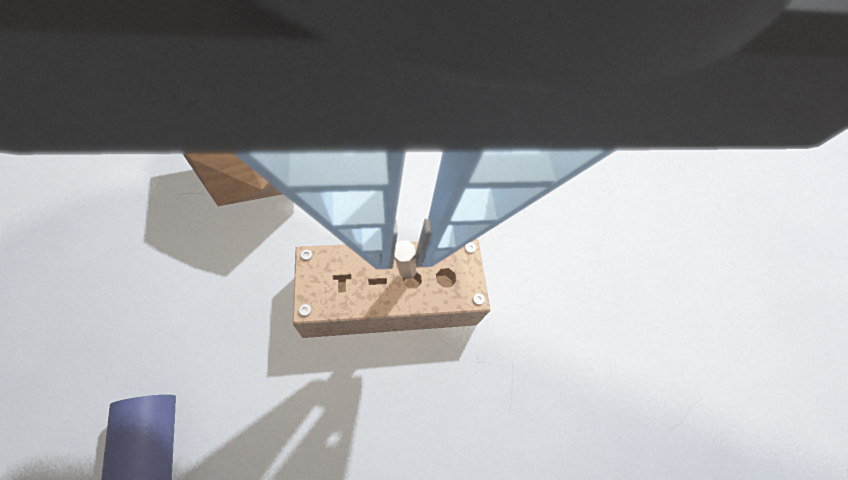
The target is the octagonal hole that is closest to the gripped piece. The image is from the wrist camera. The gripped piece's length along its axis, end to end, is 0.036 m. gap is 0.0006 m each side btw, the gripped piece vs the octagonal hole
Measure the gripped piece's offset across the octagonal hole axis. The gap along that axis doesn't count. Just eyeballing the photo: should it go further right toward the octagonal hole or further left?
It should go further right.
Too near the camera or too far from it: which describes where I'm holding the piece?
Too far from it.
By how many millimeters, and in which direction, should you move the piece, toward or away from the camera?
1 mm toward the camera
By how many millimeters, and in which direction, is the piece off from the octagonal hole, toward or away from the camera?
1 mm away from the camera
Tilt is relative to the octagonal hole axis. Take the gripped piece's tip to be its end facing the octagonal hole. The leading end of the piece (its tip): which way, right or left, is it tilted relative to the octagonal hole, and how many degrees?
Right, 5°
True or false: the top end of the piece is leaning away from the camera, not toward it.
False
